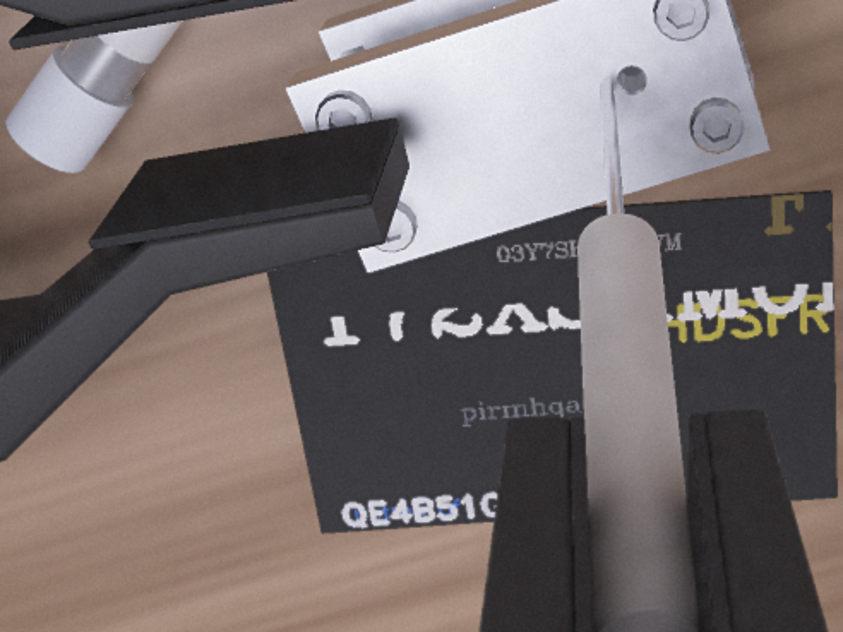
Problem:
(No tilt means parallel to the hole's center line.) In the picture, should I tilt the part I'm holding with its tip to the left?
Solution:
No

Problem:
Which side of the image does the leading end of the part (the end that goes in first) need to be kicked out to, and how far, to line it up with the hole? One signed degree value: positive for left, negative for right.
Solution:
-3°

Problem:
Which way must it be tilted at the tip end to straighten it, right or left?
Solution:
right

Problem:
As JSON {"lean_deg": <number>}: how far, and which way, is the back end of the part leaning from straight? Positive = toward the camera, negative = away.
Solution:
{"lean_deg": -11}

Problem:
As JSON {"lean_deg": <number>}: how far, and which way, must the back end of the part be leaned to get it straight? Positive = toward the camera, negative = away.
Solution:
{"lean_deg": 11}

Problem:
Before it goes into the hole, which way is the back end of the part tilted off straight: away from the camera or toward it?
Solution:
The back end is tilted 11° away from the camera.

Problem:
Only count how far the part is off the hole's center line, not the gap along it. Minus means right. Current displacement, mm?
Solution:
3 mm

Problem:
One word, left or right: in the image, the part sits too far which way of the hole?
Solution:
left

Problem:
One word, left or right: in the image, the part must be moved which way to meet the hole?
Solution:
right
